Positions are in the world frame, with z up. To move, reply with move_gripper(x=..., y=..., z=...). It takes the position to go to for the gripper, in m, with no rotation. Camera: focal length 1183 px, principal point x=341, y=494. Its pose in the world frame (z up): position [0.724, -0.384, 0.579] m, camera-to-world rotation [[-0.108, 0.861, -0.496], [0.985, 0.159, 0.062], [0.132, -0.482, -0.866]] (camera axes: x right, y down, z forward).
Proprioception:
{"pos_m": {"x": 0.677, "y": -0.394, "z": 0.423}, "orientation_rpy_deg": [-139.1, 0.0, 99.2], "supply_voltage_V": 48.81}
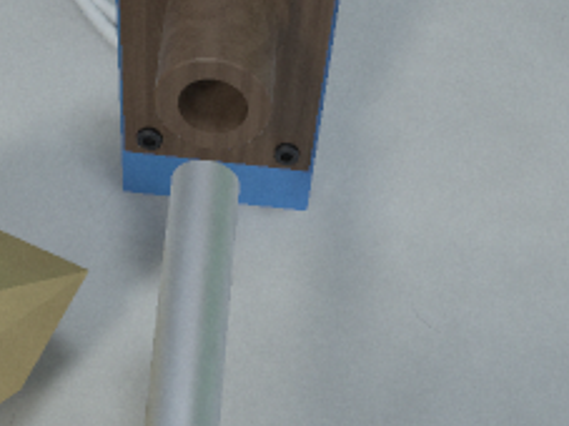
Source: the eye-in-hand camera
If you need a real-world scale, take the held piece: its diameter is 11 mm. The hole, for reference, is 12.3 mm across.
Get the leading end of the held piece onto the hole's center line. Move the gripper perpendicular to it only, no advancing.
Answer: move_gripper(x=0.677, y=-0.394, z=0.420)
